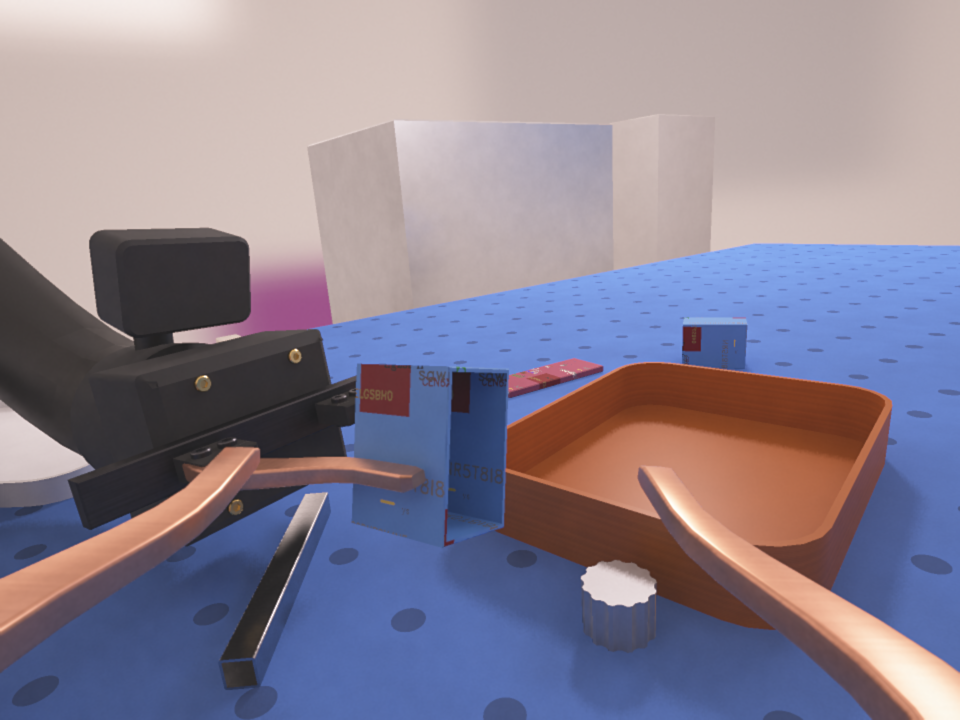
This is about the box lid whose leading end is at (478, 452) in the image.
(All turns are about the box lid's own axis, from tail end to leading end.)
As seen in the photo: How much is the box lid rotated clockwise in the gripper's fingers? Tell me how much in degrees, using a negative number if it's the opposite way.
17
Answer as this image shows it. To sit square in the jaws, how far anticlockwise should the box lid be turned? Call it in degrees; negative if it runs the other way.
17
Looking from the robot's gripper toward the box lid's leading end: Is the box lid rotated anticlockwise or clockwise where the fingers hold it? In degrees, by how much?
anticlockwise, 17°
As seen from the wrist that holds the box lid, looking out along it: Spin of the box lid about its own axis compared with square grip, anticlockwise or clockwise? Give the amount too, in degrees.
anticlockwise, 17°
